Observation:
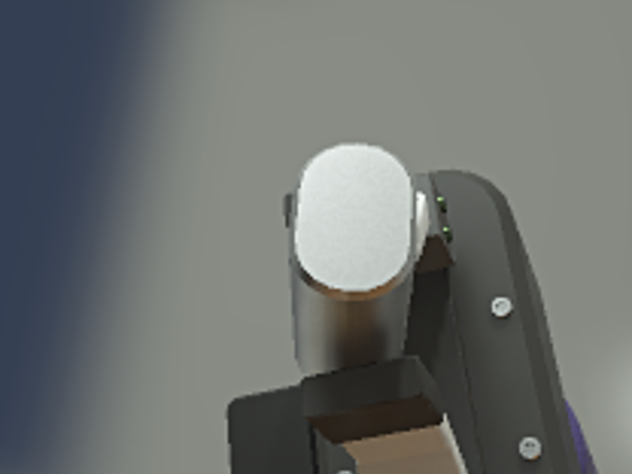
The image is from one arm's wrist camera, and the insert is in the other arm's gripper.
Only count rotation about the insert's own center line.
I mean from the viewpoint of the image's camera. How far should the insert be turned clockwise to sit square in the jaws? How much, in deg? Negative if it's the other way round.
-10.0
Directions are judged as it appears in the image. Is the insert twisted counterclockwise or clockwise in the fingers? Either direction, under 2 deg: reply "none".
clockwise
